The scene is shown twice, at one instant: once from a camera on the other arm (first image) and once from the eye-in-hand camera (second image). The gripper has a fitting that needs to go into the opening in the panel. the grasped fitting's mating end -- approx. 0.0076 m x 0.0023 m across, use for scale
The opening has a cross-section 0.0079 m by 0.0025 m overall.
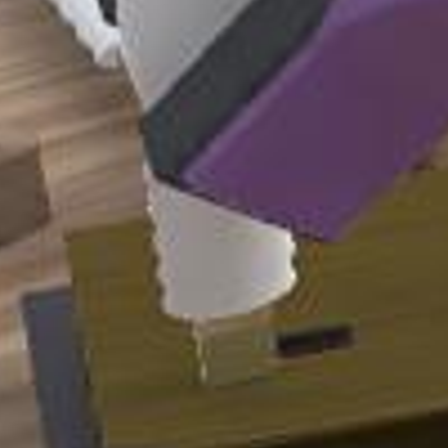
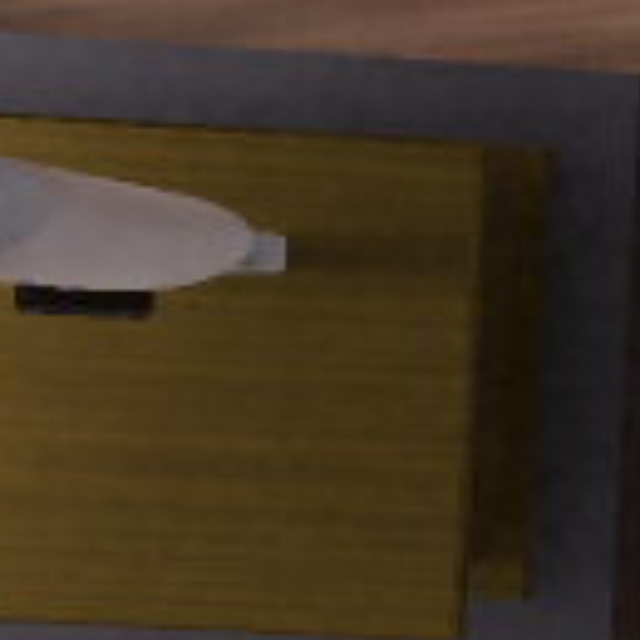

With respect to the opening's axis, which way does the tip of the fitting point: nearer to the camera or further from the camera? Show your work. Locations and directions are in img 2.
Tip at x=225, y=255
20 mm back along its center line: x=92, y=235
If it were straight, that would be at x=71, y=263
The difference has a component of 22.3 px nearer to the camera
At about 19.04 px/mm, that's 22.3 / 19.04 = 1.2 mm
Its tail end leans asin(1.2 / 20) = 3° that way, so its tip points further from the camera
Final answer: further

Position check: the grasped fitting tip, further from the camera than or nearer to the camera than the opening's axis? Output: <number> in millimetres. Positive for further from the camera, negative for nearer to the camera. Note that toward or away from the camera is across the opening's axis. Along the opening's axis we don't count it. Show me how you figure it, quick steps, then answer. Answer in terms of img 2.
Img 2: tip at x=225, y=255, opening at x=85, y=290
Img 1: tip at x=238, y=371, opening at x=313, y=341
Let g be the gap along the axis, d the offset away from img 2's camera, and s the offset downward in img 2
s ≈ -1.6 mm
In img 2 it looks -7.9 mm out along the axis: 0.42 g + 0.91 d + 0.01 s = -7.9
In img 1 it looks -3.3 mm out along the axis: 0.6 g + 0.28 d + 0.75 s = -3.3
Solving: g = 0.7 mm, d = -9.0 mm
Final answer: -9.0

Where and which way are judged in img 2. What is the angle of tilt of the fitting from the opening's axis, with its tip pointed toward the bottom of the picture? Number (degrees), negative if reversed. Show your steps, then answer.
Tip at x=225, y=255
20 mm back along its center line: x=92, y=235
If it were straight, that would be at x=71, y=263
The difference has a component of 26.0 px toward the top of the picture
At about 18.44 px/mm, that's 26.0 / 18.44 = 1.4 mm
Its tail end leans asin(1.4 / 20) = 4° that way, so its tip points toward the bottom of the picture
Final answer: 4

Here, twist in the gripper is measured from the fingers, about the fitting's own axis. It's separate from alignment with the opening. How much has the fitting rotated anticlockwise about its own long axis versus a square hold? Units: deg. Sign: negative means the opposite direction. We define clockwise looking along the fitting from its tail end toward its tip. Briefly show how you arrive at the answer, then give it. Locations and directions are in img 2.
Across its tip, its midline runs from x=224, y=273 to x=225, y=237
Square in the fingers, that would run from x=224, y=273 to x=225, y=237
So it's rolled about 0°
Final answer: 0
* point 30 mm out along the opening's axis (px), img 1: x=314, y=153
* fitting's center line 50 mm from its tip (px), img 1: x=206, y=71
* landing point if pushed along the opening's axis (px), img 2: x=229, y=254
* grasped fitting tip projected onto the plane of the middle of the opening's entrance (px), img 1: x=238, y=375
